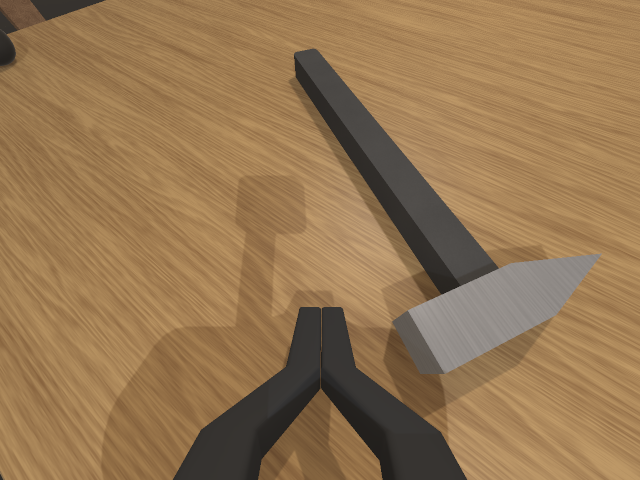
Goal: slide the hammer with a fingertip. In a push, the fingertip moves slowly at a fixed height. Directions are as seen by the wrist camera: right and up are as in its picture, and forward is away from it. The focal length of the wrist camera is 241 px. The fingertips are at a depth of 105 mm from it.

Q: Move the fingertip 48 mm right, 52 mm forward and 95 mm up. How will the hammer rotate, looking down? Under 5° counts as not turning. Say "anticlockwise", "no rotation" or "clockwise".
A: clockwise

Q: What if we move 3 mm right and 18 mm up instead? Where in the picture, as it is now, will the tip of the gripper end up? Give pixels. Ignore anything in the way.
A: [327, 277]
